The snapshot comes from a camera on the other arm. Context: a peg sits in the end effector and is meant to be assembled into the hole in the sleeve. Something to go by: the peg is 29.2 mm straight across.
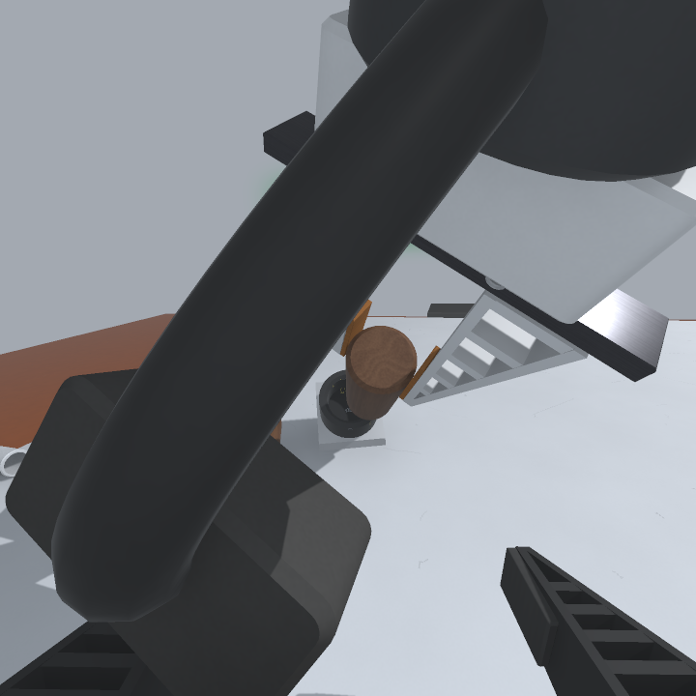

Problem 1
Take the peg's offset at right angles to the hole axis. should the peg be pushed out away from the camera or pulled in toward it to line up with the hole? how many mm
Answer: pushed out away from the camera, 1.6 mm

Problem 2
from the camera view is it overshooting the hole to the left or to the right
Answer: to the right

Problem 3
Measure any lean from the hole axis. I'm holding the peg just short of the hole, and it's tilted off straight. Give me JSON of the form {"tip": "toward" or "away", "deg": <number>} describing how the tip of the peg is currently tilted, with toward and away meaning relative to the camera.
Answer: {"tip": "away", "deg": 11}
